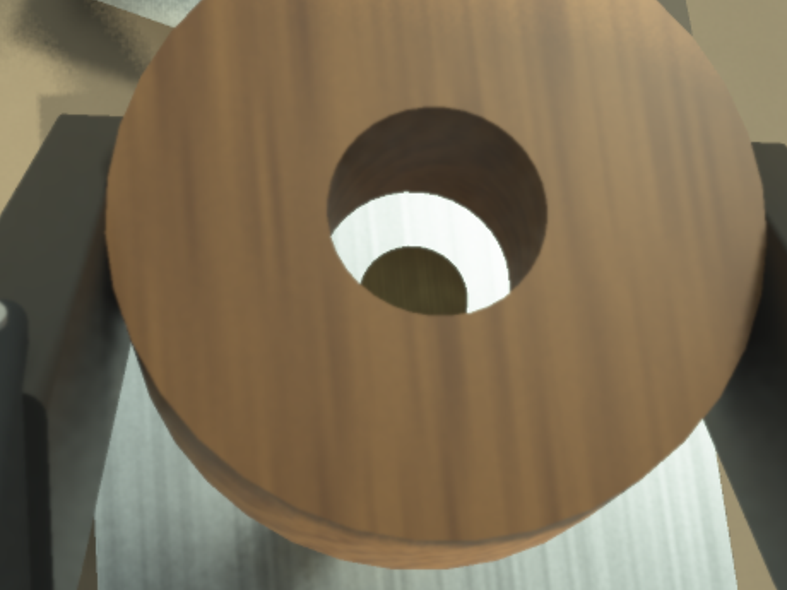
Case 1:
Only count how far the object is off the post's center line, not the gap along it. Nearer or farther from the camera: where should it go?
farther
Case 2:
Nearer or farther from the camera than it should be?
nearer
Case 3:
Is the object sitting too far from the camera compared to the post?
No
